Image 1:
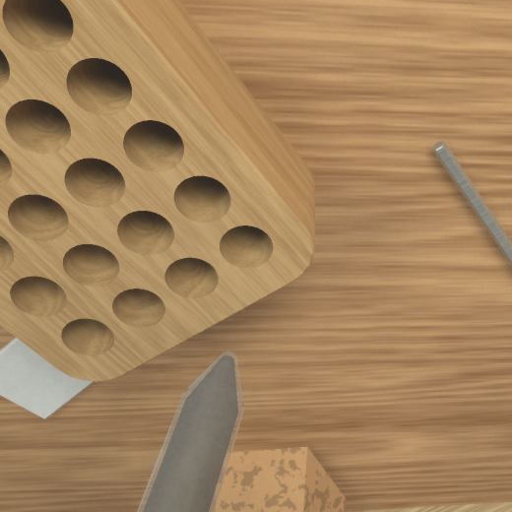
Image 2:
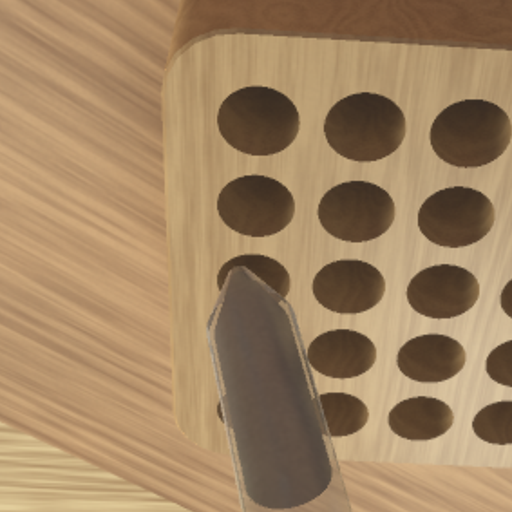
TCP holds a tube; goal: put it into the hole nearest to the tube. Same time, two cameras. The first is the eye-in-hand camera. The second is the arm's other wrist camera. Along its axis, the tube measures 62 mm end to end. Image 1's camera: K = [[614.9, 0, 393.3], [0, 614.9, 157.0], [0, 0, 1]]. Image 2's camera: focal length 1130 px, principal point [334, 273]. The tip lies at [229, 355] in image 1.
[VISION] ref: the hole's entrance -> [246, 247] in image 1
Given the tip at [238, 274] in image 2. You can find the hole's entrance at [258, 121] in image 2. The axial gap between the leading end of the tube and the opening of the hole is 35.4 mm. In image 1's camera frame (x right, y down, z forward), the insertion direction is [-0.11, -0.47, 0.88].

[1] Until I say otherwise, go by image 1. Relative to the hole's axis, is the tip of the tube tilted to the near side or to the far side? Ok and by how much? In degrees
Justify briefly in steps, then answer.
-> If it were straight, the tube would be seen about 46° from end-on
It's seen about 56° from end-on
Its rear end leans 56 - 46 = 10° to the far side, so its tip points to the near side
Answer: 10° to the near side
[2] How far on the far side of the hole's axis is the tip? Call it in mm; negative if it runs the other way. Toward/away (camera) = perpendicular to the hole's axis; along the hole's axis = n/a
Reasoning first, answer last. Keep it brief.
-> Image 1: tip at [229, 355], hole at [246, 247]
Image 2: tip at [238, 274], hole at [258, 121]
Let g be the gap along the axis, d the offset away from image 1's camera, and s the offset to the right in image 1
s ≈ 0.3 mm
In image 1 it looks 20.6 mm out along the axis: 0.6 g + 0.8 d = 20.6
In image 2 it looks 19.8 mm out along the axis: 0.55 g - 0.63 d - 0.55 s = 19.8
Solving: g = 35.4 mm, d = -0.8 mm
Answer: -0.8
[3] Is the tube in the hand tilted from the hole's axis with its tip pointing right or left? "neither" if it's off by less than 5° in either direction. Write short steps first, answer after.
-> Tip at [229, 355]
20 mm back along its center line: [194, 458]
If it were straight, that would be at [213, 448]
The difference has a component of 17.5 px left
At about 6.3 px/mm, that's 17.5 / 6.3 = 2.8 mm
Its rear end leans asin(2.8 / 20) = 8° that way, so its tip points right
Answer: right
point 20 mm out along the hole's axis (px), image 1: [236, 303]
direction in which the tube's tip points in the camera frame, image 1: [0.07, -0.58, 0.81]
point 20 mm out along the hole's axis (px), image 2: [251, 200]
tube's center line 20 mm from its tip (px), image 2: [265, 382]
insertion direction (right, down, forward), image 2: [0.00, -0.65, 0.76]
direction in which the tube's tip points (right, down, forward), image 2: [-0.22, -0.63, 0.74]
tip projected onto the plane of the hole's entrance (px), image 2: [254, 123]
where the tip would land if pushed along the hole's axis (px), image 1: [247, 245]
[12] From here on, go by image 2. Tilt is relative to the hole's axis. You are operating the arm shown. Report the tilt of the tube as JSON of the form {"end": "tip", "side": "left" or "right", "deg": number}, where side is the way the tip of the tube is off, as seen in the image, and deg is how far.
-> {"end": "tip", "side": "left", "deg": 12}
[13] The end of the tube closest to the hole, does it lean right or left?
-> It leans left.
